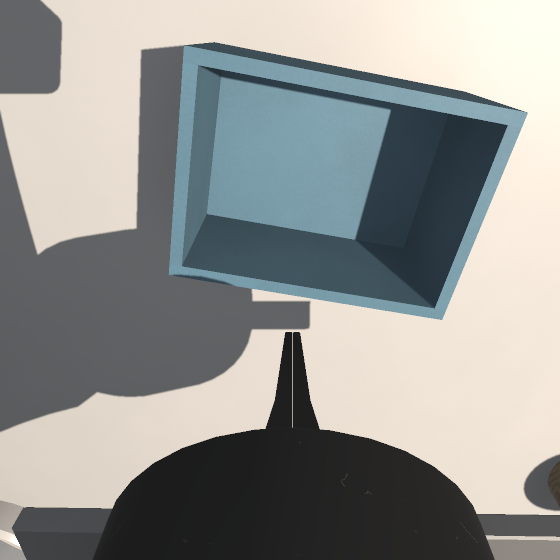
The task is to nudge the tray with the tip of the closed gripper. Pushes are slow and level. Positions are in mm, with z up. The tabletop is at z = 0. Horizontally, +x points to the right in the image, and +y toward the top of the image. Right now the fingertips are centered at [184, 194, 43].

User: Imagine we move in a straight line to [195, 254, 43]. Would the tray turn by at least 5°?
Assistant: No

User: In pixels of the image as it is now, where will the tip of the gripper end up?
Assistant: [328, 192]

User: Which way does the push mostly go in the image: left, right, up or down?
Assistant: up

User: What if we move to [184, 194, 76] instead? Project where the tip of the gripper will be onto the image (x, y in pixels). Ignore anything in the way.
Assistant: [292, 409]

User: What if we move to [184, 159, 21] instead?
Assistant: [291, 378]

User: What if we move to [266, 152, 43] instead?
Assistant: [485, 429]

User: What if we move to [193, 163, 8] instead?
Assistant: [309, 354]

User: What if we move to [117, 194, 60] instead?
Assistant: [100, 373]

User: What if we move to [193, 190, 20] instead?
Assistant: [314, 322]
